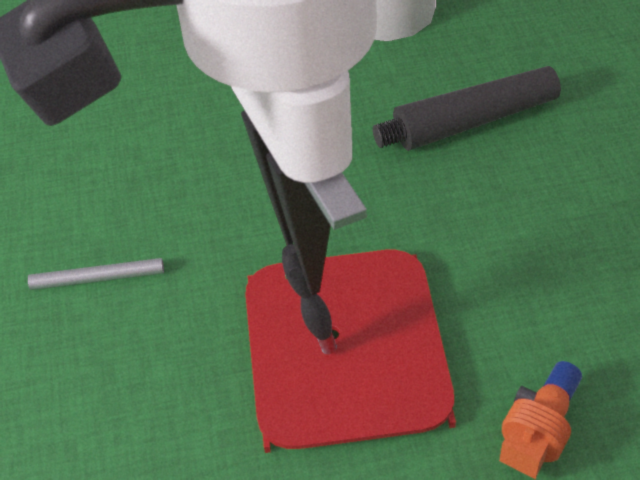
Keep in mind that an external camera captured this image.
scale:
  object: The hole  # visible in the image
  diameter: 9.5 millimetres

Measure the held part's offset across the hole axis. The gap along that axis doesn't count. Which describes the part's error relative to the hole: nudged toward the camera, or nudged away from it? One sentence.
It's nudged toward the camera.
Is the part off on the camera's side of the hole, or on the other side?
the camera's side
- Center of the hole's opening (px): (331,332)
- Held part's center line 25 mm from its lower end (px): (317,317)
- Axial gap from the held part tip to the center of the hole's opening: 2.7 mm
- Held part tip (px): (329,348)
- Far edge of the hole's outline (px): (330,325)
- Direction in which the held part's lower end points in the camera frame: [0.27, 0.71, 0.65]
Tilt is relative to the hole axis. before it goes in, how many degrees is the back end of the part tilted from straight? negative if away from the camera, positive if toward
-8°
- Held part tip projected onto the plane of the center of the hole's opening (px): (330,351)
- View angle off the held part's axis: 44°
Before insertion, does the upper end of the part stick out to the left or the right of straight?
left
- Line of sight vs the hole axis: 35°
